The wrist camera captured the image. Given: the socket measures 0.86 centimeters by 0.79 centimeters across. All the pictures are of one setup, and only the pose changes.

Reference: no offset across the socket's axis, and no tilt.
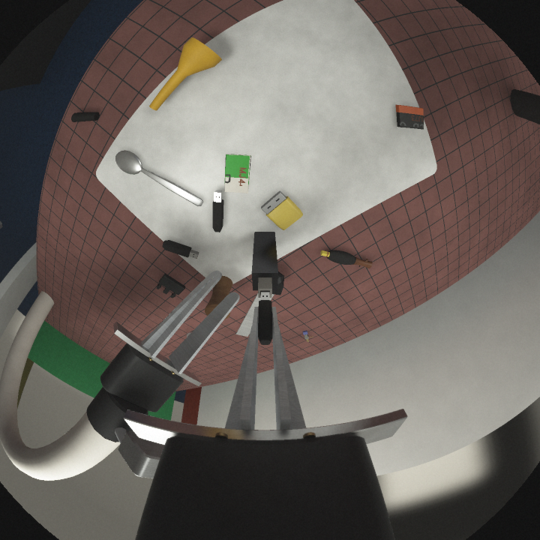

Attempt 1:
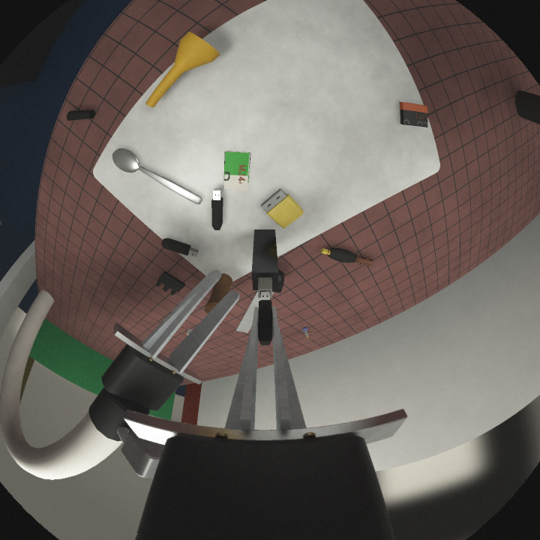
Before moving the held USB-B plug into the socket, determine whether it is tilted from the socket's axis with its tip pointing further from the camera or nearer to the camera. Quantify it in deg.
nearer, 0.3°
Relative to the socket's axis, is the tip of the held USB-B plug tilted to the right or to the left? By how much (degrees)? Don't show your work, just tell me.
right, 0.3°
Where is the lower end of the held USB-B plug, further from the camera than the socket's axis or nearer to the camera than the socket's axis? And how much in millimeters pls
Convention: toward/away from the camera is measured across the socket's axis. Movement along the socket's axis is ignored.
further, 0.1 mm
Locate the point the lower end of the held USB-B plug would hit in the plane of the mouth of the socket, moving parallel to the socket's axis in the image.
[265, 293]
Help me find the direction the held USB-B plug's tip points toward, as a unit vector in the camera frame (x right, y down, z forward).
[0.01, -0.70, 0.71]

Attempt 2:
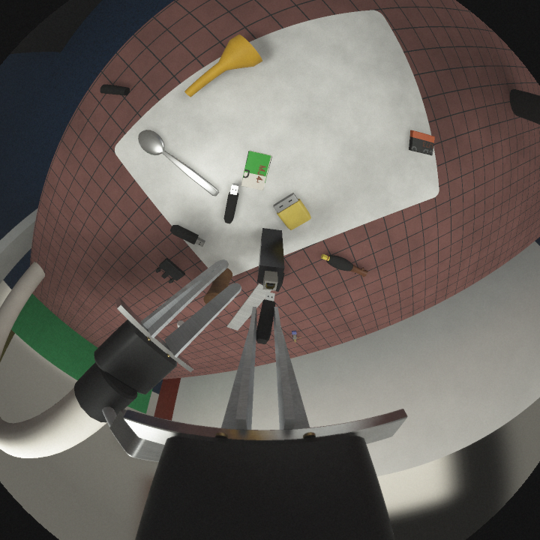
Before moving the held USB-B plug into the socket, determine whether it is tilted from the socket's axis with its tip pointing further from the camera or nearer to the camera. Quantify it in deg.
further, 1.6°
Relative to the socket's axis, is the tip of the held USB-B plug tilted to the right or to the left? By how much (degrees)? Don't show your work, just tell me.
right, 6.5°
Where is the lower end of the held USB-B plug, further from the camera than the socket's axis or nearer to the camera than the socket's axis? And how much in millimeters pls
nearer, 1.9 mm
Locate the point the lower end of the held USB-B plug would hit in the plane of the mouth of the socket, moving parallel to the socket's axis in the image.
[270, 284]
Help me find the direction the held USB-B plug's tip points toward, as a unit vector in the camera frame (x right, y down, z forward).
[0.15, -0.64, 0.75]

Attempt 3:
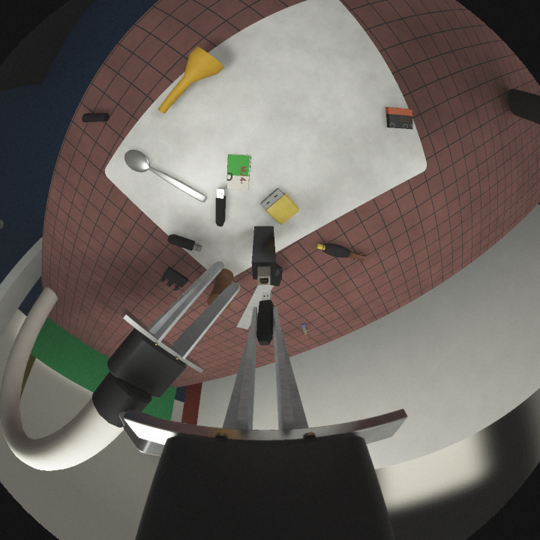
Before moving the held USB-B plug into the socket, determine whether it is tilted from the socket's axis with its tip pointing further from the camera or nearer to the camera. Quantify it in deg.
nearer, 2.4°
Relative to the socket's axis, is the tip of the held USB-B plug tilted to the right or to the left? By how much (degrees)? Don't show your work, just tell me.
right, 3.8°
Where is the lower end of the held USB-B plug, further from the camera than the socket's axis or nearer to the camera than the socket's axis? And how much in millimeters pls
nearer, 4.3 mm
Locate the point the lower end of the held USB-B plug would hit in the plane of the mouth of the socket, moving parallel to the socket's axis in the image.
[267, 277]
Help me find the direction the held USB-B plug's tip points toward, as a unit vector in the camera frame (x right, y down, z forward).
[0.07, -0.70, 0.71]

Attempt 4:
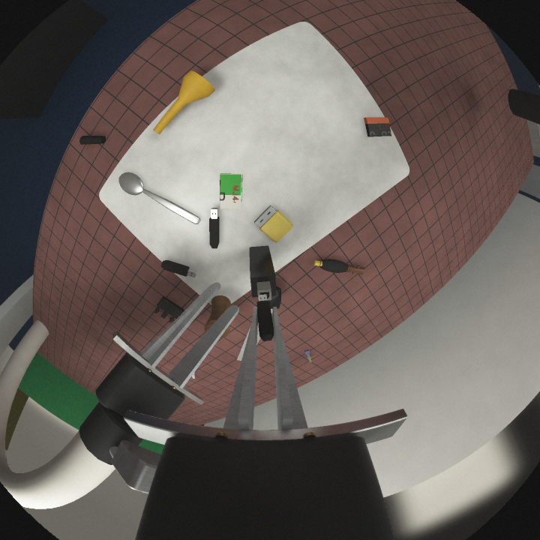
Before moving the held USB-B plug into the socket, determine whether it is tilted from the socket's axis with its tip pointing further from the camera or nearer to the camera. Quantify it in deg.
0.0°
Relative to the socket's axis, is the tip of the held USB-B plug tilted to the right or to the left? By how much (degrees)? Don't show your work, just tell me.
0.0°
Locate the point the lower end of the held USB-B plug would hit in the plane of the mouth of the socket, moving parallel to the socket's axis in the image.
[262, 295]
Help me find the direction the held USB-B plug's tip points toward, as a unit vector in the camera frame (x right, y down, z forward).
[-0.07, -0.51, 0.86]

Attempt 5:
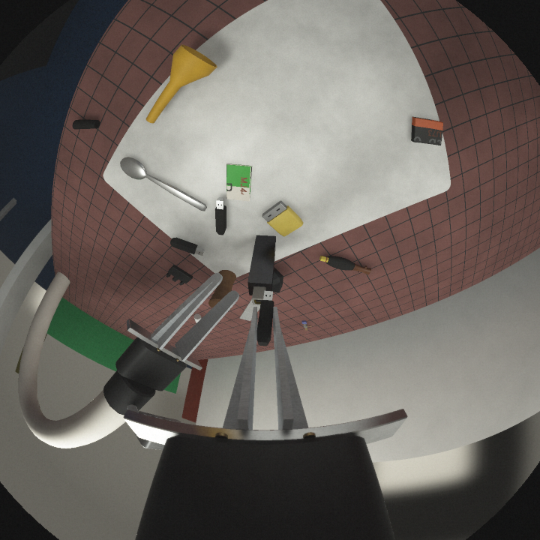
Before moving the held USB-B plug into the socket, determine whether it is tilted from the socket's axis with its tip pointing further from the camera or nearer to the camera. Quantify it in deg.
further, 3.0°
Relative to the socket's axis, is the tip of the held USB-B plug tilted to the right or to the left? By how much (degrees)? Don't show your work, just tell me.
right, 0.6°
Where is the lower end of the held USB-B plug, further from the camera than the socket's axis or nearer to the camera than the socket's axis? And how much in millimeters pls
nearer, 26.4 mm
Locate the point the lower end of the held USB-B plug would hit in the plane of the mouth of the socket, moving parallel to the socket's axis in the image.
[269, 288]
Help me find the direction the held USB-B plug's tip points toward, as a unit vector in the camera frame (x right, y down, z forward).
[0.11, -0.73, 0.67]

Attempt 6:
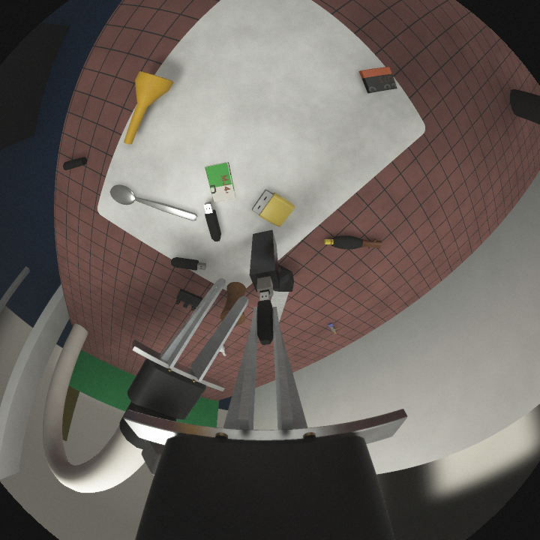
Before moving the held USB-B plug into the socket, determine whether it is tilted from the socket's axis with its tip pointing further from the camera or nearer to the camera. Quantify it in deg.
0.0°
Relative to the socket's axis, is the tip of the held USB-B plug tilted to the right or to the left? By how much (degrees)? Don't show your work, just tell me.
left, 0.1°
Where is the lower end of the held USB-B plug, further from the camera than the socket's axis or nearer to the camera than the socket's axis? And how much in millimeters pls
further, 0.1 mm
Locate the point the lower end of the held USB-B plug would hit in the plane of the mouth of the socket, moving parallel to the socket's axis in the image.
[265, 293]
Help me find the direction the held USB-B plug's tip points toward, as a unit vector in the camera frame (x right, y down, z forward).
[0.00, -0.67, 0.74]

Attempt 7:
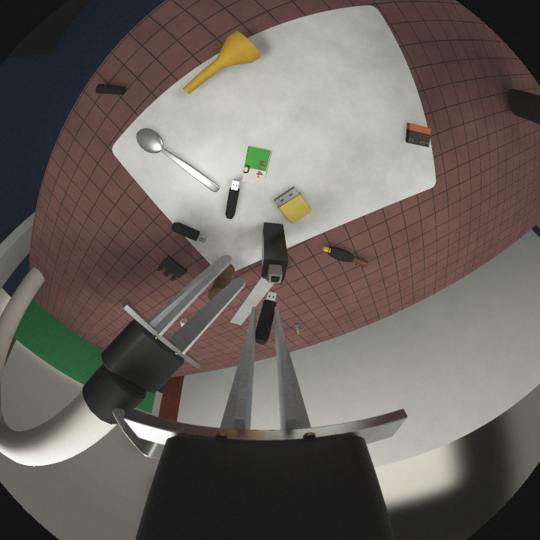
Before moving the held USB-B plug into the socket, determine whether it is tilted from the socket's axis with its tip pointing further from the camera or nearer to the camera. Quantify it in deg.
further, 1.5°
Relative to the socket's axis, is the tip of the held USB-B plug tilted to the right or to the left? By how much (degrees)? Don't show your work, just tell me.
right, 11.5°
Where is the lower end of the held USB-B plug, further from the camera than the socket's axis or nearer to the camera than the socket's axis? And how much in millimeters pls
nearer, 0.5 mm
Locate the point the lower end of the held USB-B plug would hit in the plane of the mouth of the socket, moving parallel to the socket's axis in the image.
[271, 279]
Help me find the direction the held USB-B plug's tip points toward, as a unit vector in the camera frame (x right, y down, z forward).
[0.21, -0.66, 0.72]
